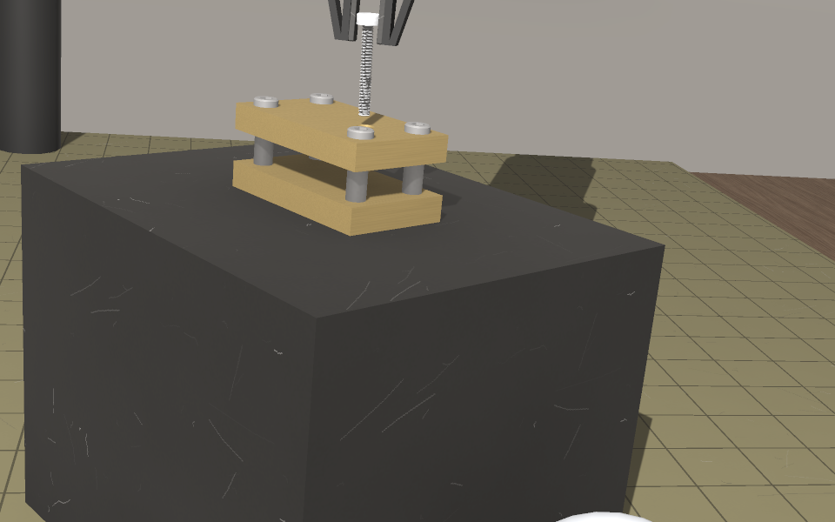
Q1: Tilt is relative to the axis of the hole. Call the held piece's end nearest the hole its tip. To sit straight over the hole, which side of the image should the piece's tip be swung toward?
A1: Left
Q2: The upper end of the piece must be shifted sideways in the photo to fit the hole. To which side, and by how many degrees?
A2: Right, 2°
